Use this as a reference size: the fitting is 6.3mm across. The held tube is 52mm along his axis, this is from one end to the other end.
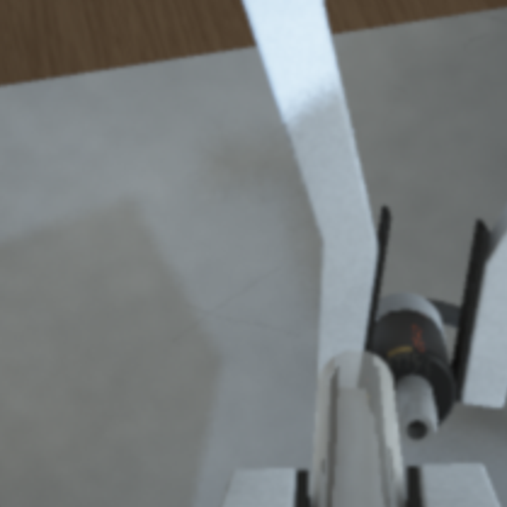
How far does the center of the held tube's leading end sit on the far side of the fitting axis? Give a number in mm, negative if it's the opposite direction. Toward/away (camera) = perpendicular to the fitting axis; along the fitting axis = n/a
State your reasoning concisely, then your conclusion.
Leading end at [355, 385], fitting at [417, 430]
Gap along the axis ≈ 9.7 mm
Pushed straight on, it lands at [354, 362]
Its miss has a component of 73.6 px toward the camera
Scale that way ≈ 6.69 px/mm
Offset = 73.6 / 6.69 = 11.0 mm
Final answer: -11.0
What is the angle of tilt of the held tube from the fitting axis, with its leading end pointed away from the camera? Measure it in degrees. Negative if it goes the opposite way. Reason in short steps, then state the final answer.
Leading end at [355, 385]
30 mm back along its center line: [357, 475]
If it were straight, that would be at [357, 475]
The difference has a component of 0.0 px away from the camera
At about 8.37 px/mm, that's 0.0 / 8.37 = 0.0 mm
Its back end leans asin(0.0 / 30) = 0° that way
Final answer: 0
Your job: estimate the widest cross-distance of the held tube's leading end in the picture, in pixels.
75 px
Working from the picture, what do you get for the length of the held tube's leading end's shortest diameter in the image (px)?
70 px
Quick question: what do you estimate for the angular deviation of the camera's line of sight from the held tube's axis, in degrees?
19°
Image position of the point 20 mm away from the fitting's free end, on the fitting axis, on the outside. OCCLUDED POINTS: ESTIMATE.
[425, 487]
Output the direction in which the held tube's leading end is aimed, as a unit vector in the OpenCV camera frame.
[-0.02, -0.35, 0.94]
